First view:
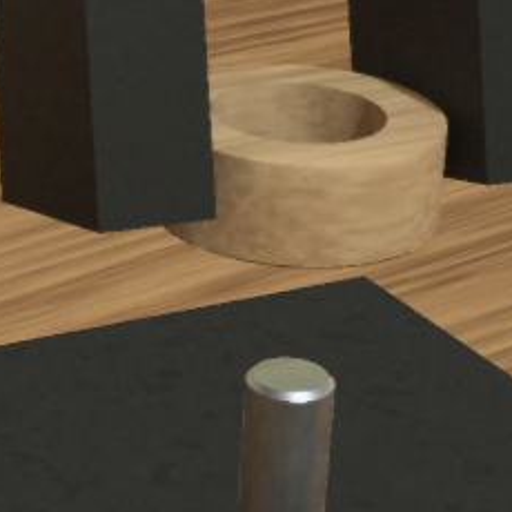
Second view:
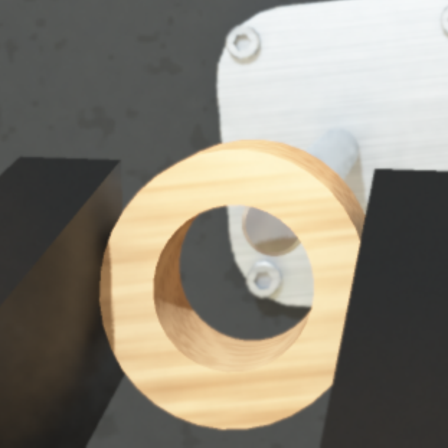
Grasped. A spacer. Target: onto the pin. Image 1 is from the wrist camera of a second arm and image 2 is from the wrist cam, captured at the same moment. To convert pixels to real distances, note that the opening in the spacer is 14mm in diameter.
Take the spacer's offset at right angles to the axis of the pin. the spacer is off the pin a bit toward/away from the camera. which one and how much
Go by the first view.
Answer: away, 0.6 mm
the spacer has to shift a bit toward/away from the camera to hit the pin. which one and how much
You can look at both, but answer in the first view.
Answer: toward, 0.6 mm
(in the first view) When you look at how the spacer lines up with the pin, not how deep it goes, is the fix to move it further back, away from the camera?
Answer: No
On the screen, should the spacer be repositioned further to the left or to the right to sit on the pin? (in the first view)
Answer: It should be repositioned further to the right.
